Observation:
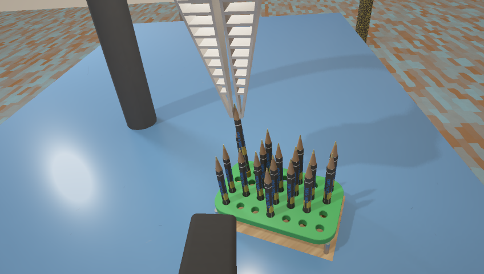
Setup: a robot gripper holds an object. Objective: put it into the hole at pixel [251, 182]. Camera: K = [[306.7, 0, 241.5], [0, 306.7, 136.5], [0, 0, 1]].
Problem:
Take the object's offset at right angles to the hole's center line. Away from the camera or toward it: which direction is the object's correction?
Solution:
Toward the camera.
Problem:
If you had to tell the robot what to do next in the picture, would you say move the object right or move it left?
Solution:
I'd say move it right.
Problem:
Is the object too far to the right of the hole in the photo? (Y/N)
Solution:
N
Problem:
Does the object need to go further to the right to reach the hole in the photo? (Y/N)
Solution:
Y
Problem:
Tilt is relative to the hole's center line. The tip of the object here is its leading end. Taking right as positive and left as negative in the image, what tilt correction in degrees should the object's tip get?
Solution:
-2°
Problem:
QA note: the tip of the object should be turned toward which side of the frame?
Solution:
Left
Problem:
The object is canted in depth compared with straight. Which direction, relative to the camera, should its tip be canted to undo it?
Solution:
Away from the camera
